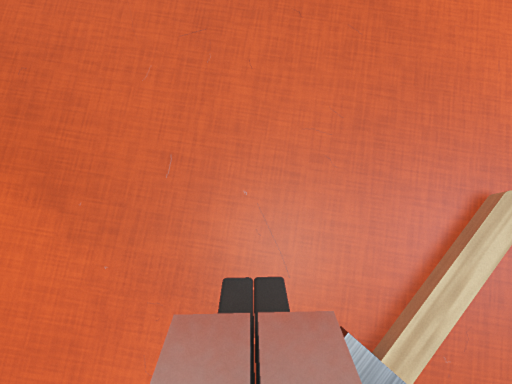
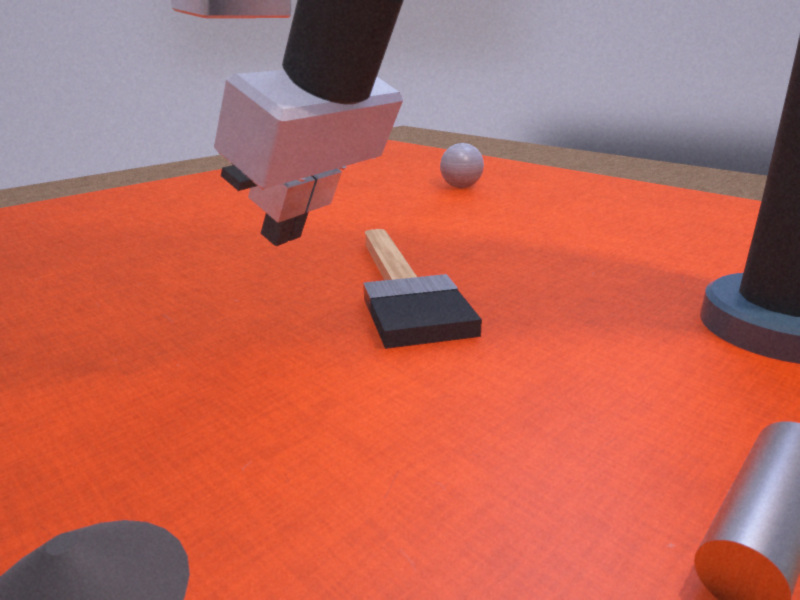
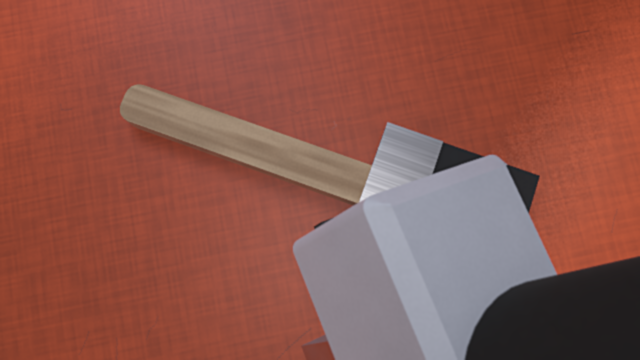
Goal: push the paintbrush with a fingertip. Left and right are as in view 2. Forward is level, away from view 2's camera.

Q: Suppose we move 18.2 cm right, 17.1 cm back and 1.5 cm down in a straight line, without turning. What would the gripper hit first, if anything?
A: Nothing
